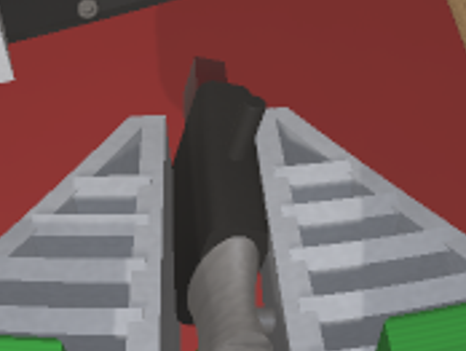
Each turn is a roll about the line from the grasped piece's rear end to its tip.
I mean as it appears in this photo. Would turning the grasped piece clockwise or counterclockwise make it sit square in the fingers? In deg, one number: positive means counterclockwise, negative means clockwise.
+18

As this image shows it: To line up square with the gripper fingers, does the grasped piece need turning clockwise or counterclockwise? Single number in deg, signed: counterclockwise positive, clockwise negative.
+18

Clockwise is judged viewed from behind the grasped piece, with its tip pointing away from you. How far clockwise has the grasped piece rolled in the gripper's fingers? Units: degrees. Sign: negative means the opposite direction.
+18
